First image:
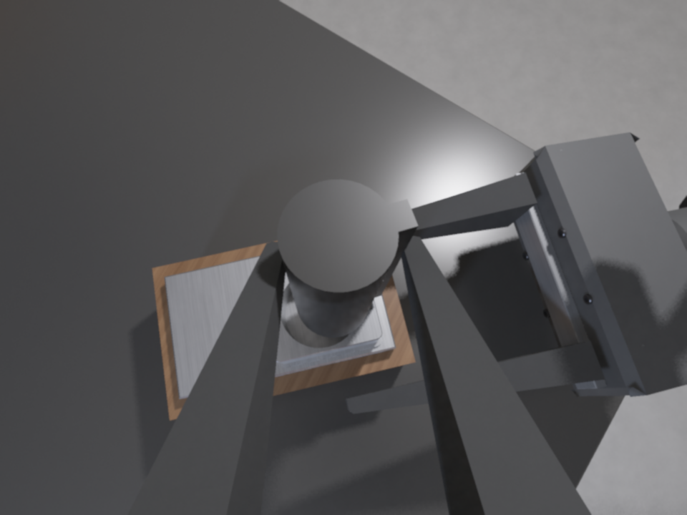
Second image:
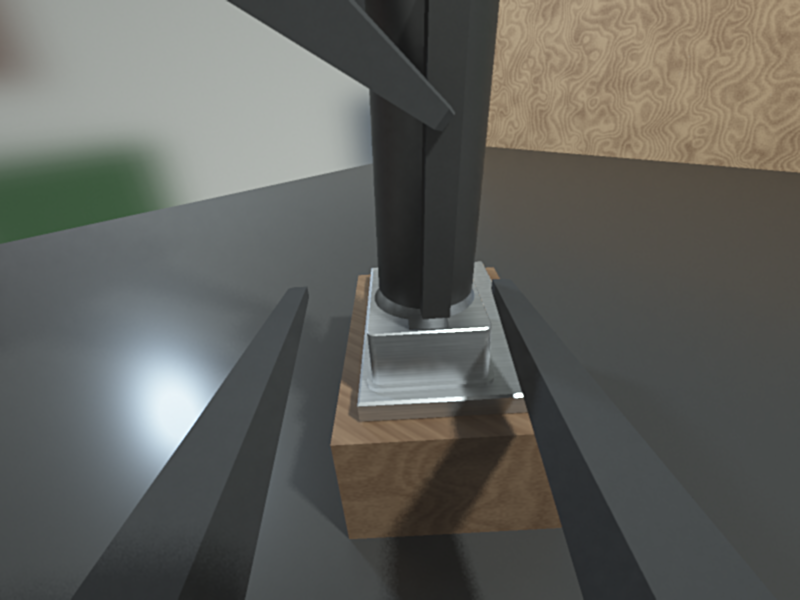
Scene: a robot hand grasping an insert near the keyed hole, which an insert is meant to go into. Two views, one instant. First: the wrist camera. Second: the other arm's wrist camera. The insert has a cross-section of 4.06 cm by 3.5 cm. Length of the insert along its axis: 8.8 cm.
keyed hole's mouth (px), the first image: (319, 307)
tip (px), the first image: (332, 300)
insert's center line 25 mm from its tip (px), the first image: (333, 287)
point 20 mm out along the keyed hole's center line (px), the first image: (316, 300)
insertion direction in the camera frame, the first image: [0.01, 0.26, 0.96]
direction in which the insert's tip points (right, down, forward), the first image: [-0.04, 0.32, 0.95]
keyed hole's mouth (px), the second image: (424, 294)
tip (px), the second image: (425, 283)
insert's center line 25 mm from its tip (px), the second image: (426, 220)
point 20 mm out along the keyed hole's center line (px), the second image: (422, 247)
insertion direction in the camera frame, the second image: [0.06, 0.87, 0.48]
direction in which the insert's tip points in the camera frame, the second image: [0.01, 0.84, 0.54]
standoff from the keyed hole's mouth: 8 mm
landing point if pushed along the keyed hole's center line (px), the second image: (425, 302)
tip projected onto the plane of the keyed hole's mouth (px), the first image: (333, 303)
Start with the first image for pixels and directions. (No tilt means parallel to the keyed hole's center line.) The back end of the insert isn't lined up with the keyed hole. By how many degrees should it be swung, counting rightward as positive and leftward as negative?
-3°
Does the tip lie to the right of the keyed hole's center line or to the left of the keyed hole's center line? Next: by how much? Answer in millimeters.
7 mm right
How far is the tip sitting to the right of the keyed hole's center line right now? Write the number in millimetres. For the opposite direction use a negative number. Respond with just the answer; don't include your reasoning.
7
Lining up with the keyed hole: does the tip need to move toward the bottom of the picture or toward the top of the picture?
down
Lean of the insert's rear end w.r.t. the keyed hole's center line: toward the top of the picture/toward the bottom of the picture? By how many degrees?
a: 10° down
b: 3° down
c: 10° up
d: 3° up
d
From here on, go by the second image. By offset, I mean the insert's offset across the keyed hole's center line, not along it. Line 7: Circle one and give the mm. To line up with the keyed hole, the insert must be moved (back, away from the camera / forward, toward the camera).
Back, away from the camera, 7 mm
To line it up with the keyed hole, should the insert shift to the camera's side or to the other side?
the other side
